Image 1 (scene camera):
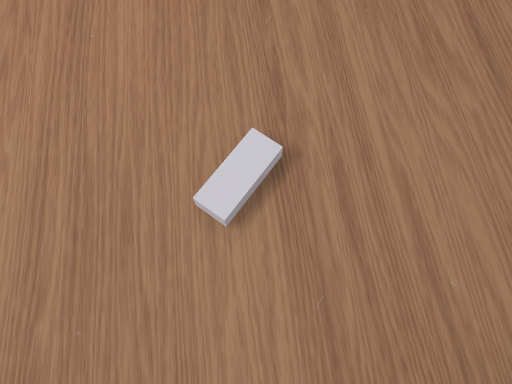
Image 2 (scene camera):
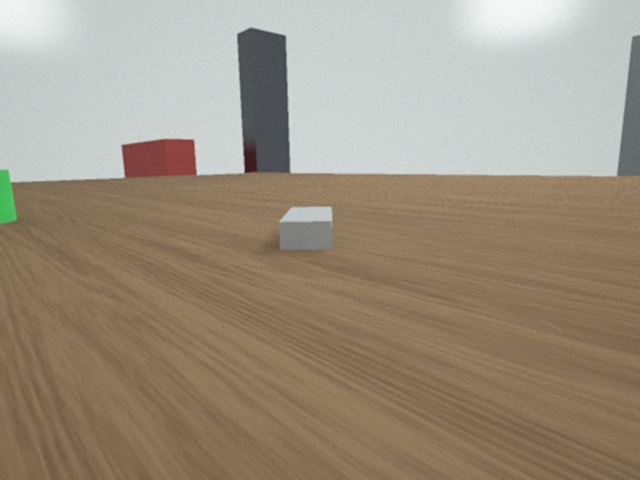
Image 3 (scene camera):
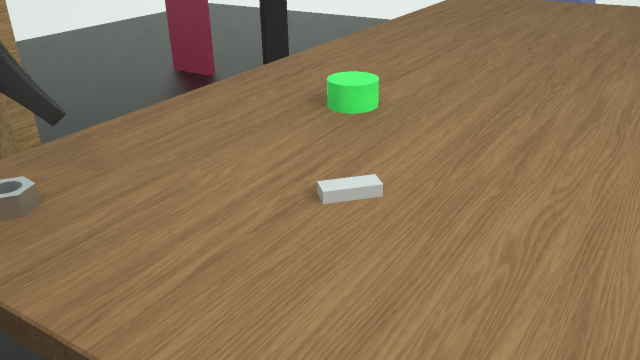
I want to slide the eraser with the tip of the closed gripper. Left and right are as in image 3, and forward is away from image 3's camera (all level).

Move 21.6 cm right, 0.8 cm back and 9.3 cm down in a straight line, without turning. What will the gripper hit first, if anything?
The table
